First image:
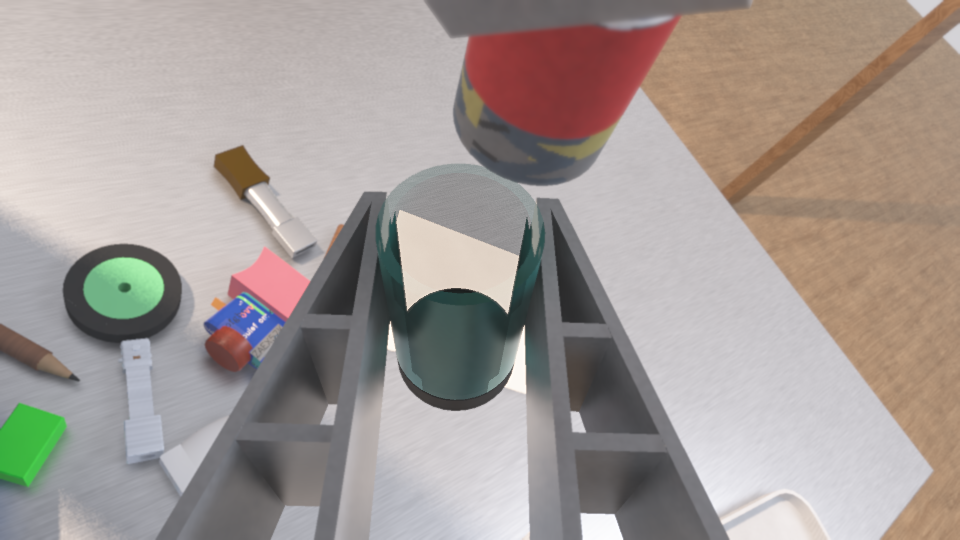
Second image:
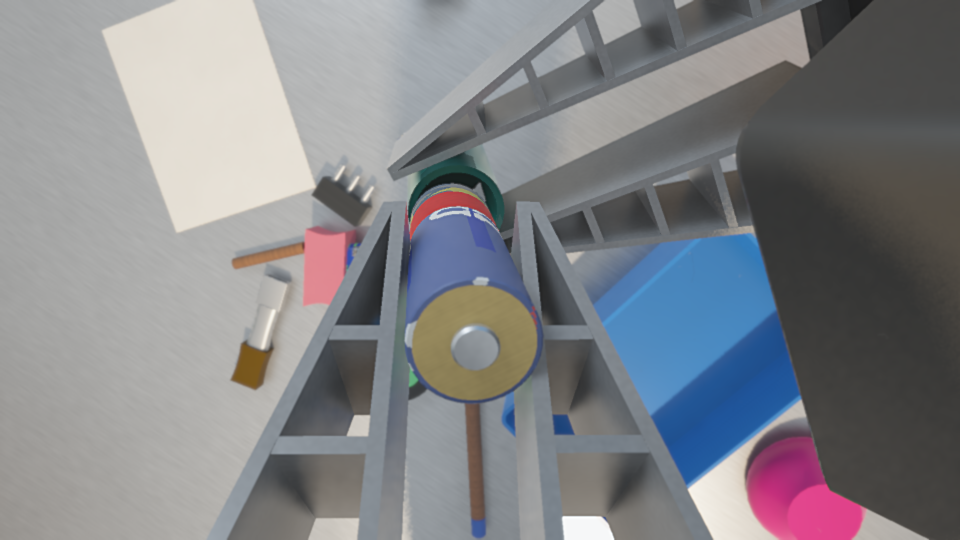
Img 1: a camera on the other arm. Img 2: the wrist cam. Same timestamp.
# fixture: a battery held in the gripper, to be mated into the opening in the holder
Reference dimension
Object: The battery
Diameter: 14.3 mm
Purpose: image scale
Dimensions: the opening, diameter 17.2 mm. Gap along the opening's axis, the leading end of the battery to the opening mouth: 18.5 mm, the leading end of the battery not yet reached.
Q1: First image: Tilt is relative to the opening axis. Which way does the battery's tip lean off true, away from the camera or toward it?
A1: Away
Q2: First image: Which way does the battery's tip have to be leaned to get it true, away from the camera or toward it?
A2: Toward
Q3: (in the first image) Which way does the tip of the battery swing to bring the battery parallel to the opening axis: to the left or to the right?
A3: Right
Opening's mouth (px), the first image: (460, 229)
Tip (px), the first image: (528, 124)
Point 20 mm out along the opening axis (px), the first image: (464, 107)
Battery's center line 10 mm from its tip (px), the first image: (560, 42)
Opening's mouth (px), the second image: (456, 211)
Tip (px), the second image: (450, 223)
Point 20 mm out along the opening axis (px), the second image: (464, 253)
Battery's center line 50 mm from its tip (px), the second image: (475, 344)
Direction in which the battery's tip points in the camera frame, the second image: [-0.08, -0.32, 0.94]
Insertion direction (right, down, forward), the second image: [-0.09, -0.46, 0.88]
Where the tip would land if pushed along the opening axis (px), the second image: (445, 187)
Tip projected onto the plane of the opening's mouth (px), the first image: (510, 233)
